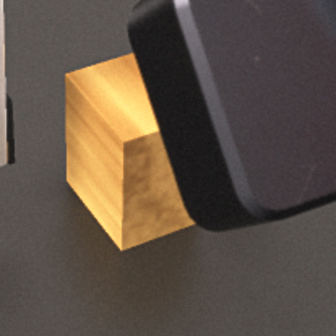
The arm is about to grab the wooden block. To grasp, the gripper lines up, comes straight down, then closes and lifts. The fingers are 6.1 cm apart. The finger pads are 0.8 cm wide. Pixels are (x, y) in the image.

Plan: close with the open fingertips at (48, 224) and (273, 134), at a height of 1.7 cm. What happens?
It's held firmly, and lifts cleanly.
